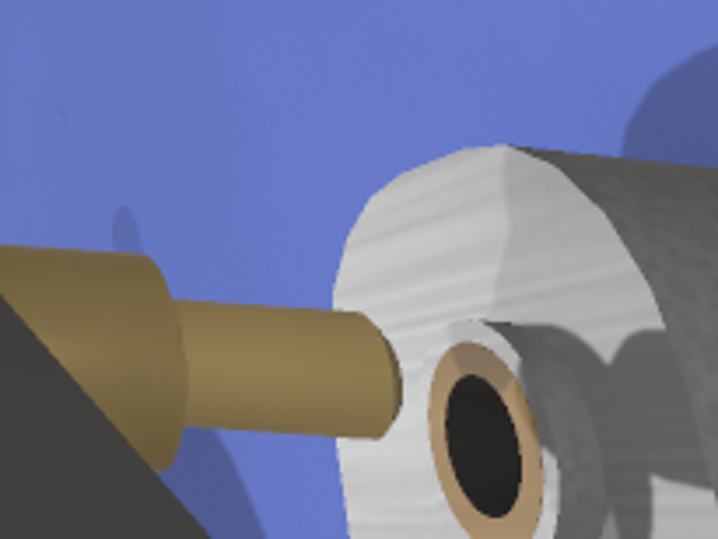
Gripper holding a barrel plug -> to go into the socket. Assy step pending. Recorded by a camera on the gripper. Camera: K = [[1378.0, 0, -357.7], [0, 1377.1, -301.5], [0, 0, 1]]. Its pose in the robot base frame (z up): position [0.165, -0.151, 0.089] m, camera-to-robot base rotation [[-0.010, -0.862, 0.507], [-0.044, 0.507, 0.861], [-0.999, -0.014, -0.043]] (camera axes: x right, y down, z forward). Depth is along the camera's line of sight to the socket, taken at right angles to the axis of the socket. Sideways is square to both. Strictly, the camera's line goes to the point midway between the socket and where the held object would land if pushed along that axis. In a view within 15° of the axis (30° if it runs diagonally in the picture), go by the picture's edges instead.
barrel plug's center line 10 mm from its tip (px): (169, 361)
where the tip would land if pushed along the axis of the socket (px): (464, 385)
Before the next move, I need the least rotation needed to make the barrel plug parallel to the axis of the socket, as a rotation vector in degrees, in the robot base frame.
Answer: [2, 2, 0]
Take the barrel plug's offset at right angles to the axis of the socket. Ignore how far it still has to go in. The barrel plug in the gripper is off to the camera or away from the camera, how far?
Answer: Away from the camera, 1 mm.
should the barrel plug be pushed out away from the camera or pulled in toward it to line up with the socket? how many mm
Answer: pulled in toward the camera, 1 mm
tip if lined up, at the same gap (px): (397, 435)
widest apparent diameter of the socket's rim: 147 px
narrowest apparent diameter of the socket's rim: 72 px
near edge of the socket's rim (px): (521, 450)
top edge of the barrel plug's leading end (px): (375, 331)
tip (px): (381, 375)
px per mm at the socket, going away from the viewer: 12.9
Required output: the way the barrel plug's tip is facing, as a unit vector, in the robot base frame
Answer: [-0.07, -0.04, -1.00]
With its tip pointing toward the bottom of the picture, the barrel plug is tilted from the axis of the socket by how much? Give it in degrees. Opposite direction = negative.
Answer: -2
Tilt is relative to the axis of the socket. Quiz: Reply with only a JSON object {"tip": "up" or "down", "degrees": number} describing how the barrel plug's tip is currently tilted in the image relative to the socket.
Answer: {"tip": "up", "degrees": 2}
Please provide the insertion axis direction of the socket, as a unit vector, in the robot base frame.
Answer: [-0.11, 0.00, -0.99]
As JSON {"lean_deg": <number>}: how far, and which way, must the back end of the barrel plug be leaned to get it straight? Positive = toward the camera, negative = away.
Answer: {"lean_deg": 2}
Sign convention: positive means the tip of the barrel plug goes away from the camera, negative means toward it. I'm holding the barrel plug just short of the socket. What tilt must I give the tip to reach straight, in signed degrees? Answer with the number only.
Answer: 2
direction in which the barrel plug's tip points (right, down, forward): [1.00, 0.06, -0.03]
